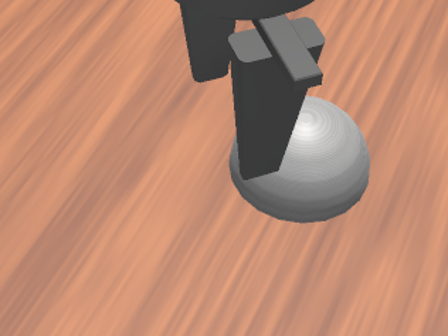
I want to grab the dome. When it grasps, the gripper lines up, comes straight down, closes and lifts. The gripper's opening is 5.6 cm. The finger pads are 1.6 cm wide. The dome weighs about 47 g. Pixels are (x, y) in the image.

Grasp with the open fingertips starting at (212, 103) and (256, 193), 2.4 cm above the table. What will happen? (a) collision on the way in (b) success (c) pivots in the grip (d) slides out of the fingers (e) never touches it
e
